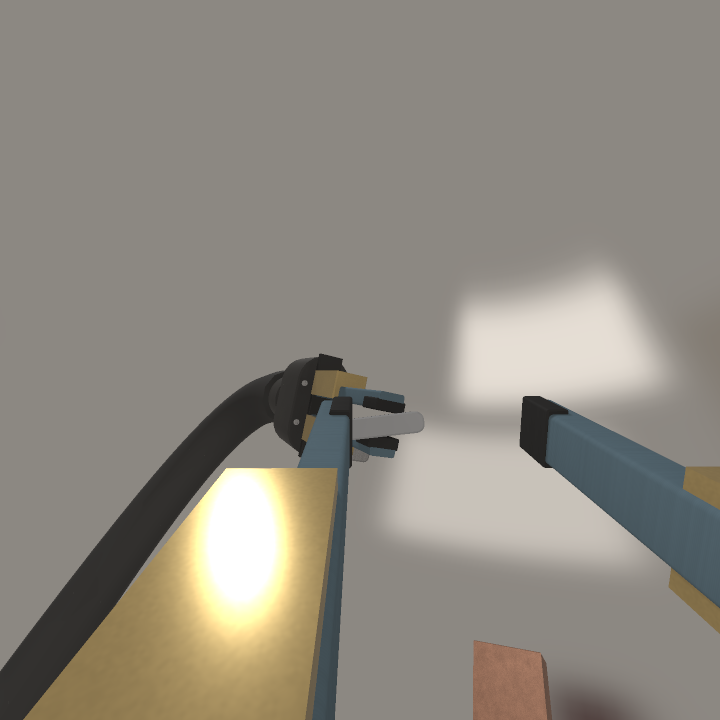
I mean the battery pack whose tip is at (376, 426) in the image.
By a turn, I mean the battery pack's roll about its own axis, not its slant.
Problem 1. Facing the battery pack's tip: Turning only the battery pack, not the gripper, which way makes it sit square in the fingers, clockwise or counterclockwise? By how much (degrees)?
clockwise, 18°
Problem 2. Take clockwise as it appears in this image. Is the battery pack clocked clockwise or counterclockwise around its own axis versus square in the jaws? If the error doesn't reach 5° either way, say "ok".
counterclockwise
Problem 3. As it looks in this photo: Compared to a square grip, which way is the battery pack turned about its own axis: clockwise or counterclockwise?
counterclockwise
